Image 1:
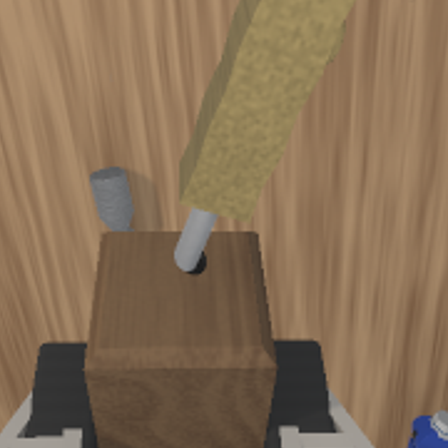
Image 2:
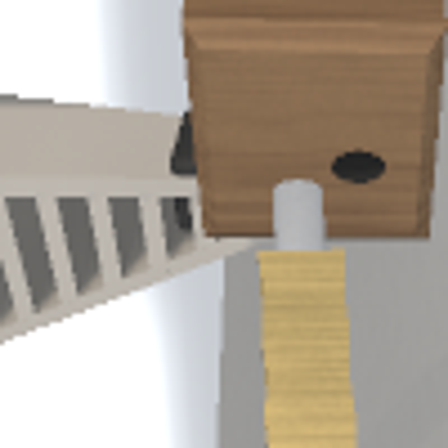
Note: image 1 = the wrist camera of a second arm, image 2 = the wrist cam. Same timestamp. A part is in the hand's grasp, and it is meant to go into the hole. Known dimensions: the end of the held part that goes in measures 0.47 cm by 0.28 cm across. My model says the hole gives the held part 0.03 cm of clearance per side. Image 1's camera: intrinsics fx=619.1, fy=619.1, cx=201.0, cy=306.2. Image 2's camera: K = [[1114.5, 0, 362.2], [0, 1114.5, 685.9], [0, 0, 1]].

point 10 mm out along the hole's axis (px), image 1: (194, 198)
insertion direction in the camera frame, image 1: [-0.02, 0.69, 0.73]
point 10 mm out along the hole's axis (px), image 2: (359, 228)
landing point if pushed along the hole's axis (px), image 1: (185, 293)

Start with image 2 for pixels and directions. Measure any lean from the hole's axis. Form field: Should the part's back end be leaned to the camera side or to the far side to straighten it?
The back end should be leaned 18° to the camera side.
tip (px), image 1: (185, 258)
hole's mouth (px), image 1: (194, 261)
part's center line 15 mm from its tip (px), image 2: (304, 328)
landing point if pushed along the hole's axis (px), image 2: (298, 154)

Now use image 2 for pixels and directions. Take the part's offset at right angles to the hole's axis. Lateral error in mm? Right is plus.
-6 mm

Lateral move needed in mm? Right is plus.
6 mm
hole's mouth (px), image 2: (358, 167)
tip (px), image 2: (297, 189)

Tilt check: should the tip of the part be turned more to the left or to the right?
right

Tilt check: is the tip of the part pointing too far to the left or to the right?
left

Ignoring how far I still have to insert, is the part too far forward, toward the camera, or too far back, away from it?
It's too far forward.
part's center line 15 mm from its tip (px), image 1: (231, 148)

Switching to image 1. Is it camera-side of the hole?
Yes.

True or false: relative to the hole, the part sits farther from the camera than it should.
False
